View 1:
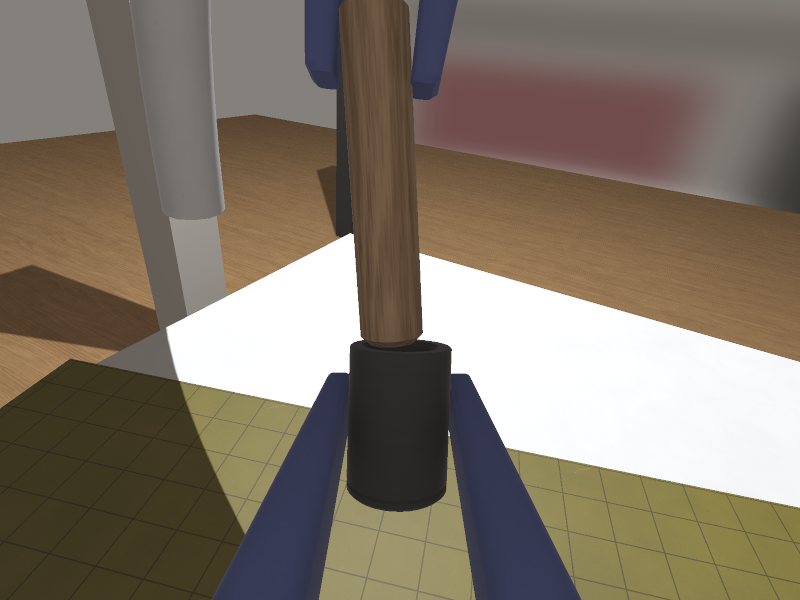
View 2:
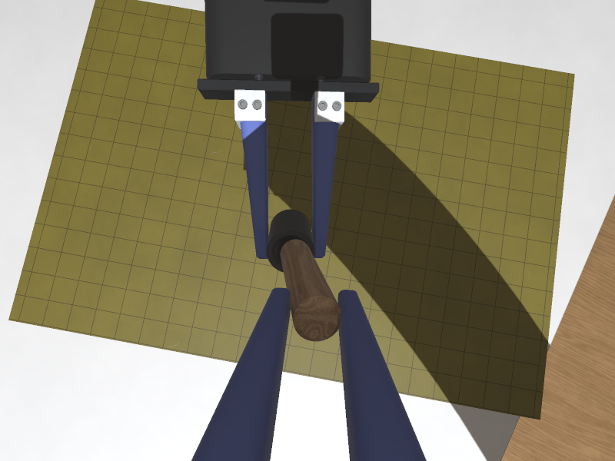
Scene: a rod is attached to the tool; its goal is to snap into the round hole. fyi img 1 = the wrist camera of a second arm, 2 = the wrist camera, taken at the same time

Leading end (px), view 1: [392, 340]
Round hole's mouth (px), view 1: [400, 345]
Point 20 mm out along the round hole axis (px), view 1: [403, 269]
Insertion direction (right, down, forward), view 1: [-0.03, 1.00, 0.05]
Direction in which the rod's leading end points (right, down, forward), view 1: [0.05, 0.98, 0.19]
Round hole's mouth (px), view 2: [290, 252]
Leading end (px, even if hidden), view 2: [295, 252]
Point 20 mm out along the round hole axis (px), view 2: [290, 268]
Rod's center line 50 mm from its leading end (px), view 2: [306, 286]
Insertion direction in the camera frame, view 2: [-0.05, -0.35, 0.94]
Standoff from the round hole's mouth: 1.1 mm
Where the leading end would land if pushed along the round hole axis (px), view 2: [295, 252]
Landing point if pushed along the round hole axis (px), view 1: [392, 345]

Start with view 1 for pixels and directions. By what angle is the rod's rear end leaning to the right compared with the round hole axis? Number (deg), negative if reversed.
-5

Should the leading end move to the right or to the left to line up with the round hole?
Right

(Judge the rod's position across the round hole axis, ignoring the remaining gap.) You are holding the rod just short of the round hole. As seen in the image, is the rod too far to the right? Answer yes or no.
No

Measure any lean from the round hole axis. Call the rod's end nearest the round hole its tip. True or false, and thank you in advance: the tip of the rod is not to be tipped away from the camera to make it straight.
True

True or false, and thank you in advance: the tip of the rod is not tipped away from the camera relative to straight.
False

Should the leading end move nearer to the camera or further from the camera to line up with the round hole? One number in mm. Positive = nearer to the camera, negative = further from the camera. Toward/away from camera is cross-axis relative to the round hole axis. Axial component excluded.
0.0

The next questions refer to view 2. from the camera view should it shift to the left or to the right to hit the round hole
to the left

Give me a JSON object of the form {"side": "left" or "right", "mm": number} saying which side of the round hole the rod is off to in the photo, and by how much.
{"side": "right", "mm": 2.4}
